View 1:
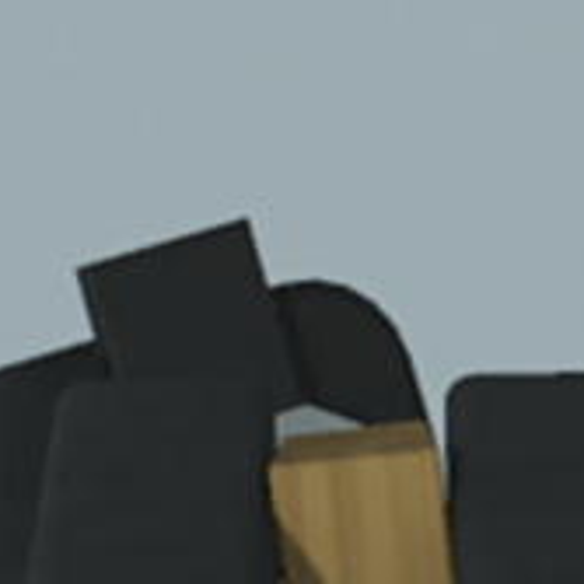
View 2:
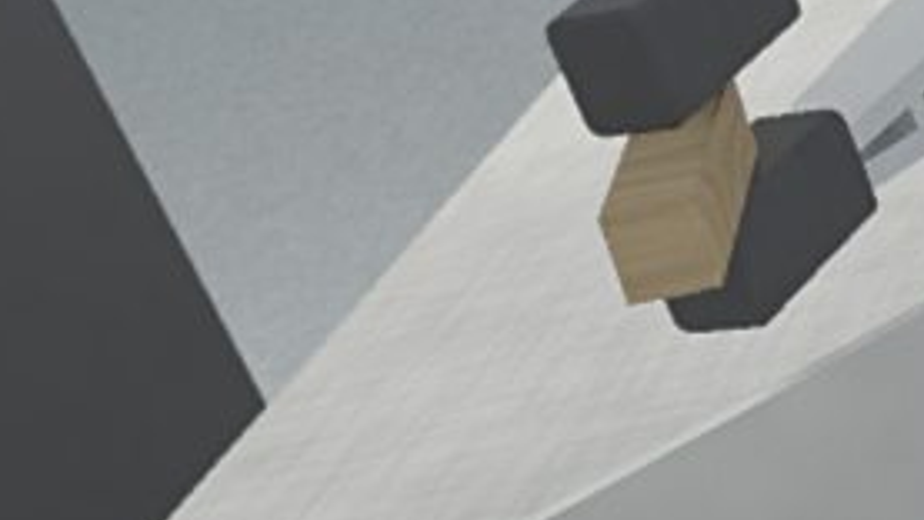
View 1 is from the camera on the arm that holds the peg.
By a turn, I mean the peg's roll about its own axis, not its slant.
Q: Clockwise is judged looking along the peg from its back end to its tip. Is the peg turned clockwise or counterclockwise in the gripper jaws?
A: counterclockwise

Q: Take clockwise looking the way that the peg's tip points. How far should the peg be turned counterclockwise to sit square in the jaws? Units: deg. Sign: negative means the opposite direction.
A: -4.9

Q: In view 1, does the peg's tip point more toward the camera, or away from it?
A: away

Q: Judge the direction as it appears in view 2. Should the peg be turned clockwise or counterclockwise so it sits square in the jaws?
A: counterclockwise
